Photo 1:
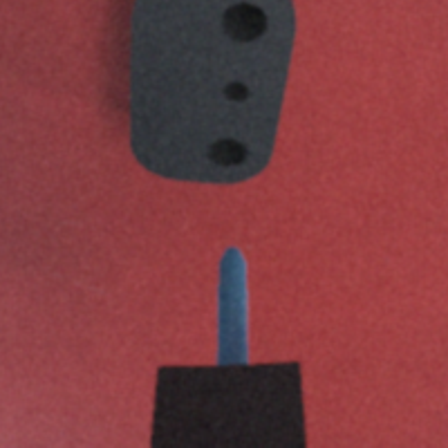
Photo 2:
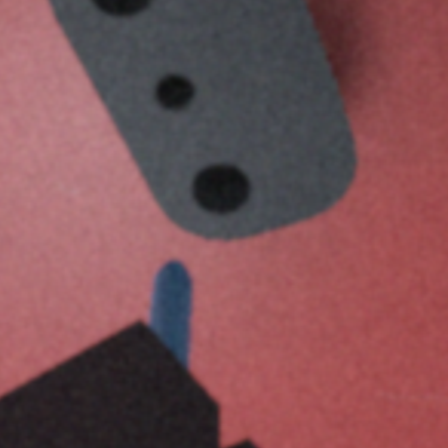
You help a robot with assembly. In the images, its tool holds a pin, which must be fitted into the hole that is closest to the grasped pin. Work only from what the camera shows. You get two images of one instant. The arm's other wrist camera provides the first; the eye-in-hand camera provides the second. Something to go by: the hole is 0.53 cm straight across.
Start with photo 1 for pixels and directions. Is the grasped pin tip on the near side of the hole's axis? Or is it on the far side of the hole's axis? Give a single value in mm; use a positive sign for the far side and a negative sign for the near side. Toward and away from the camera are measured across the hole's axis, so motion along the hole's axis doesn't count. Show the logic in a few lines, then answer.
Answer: Photo 1: tip at [232, 251], hole at [234, 93]
Photo 2: tip at [174, 268], hole at [174, 92]
Let g be the gap along the axis, d the offset away from photo 1's camera, and s the offset to the right in photo 1
s ≈ -0.2 mm
In photo 1 it looks 25.0 mm out along the axis: 0.64 g + 0.77 d = 25.0
In photo 2 it looks 18.3 mm out along the axis: 0.41 g - 0.77 d + 0.48 s = 18.3
Solving: g = 41.3 mm, d = -1.9 mm
So: -1.9

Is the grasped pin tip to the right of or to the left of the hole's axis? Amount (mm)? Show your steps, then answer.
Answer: Tip at [232, 251], hole at [234, 93]
Gap along the axis ≈ 41.4 mm
Pushed straight in, it lands at [234, 86]
Its miss has a component of 0.9 px left
Scale that way ≈ 4.93 px/mm
Offset = 0.9 / 4.93 = 0.2 mm
So: left, 0.2 mm

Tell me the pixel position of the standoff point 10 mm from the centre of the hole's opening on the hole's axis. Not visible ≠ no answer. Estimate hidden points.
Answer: [234, 126]

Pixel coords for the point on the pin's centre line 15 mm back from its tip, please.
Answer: [232, 333]

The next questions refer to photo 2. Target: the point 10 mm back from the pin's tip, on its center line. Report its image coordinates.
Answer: [169, 328]

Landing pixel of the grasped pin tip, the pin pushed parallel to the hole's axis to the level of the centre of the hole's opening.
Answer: [182, 101]

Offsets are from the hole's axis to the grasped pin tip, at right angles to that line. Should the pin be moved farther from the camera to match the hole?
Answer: No

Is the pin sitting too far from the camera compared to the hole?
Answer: Yes
